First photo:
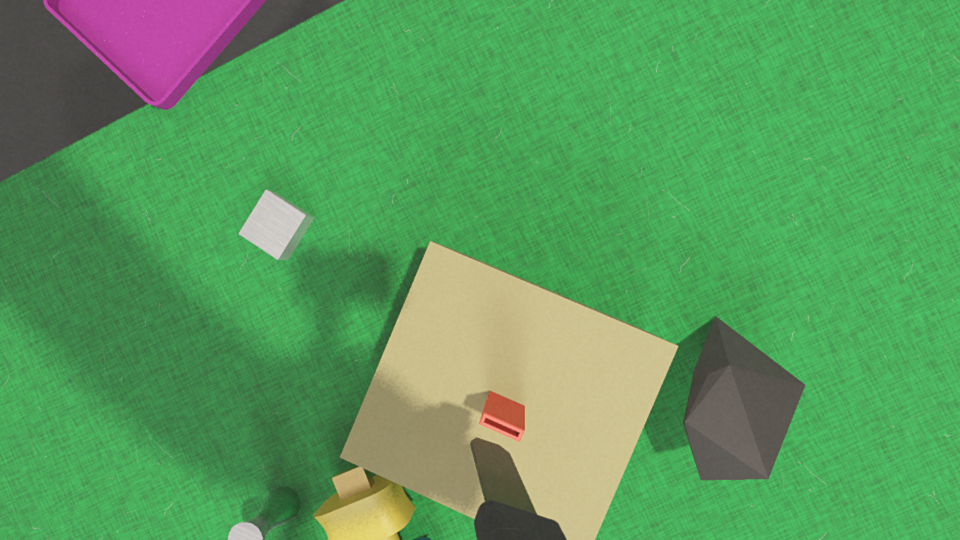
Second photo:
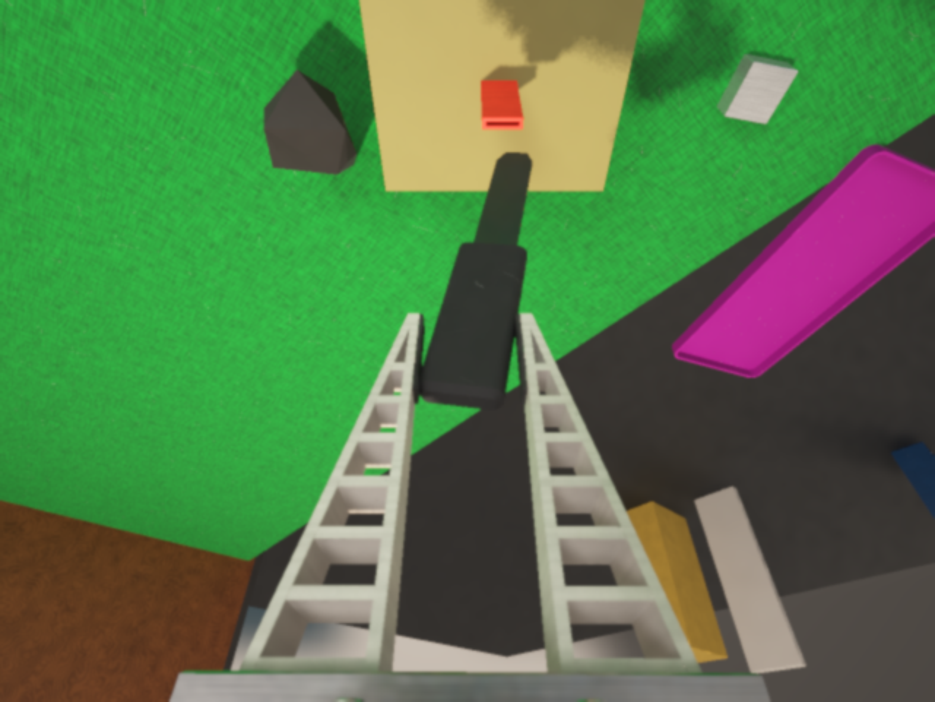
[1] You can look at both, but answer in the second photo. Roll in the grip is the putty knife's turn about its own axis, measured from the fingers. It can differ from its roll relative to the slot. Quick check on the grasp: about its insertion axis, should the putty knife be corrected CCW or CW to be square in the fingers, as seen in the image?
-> CW

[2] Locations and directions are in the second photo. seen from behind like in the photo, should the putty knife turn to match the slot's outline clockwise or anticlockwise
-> clockwise

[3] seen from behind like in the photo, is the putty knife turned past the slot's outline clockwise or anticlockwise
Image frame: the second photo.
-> anticlockwise

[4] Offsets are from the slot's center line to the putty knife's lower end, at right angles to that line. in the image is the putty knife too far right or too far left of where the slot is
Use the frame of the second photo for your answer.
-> too far right

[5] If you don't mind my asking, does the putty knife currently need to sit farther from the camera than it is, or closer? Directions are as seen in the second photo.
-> closer

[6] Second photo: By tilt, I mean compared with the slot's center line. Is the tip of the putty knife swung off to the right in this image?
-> Yes.

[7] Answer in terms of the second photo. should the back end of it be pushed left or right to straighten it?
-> right
